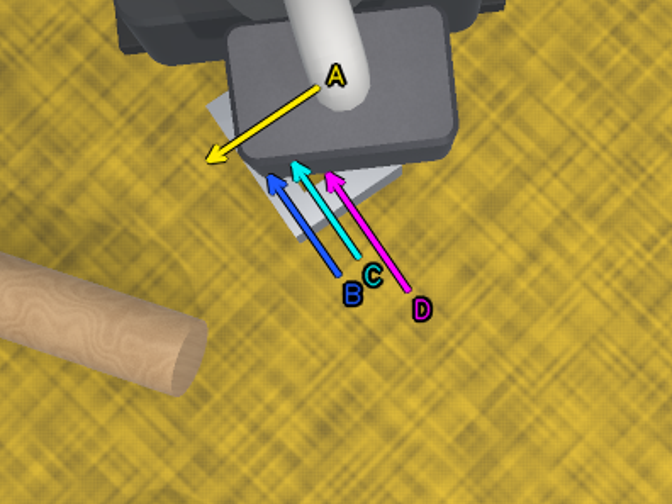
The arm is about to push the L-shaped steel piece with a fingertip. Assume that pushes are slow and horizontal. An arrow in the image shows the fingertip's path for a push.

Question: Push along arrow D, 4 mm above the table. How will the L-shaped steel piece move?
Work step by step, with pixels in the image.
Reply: The push goes from [407, 290] to [328, 175].
In the image, it goes mostly up.
The center of mass is at [299, 173].
The push's line passes right of the center of mass.
Pushing up, right of the center of mass, turns it counterclockwise.
Answer: It slides, and turns counterclockwise by about 10° (seen from above).
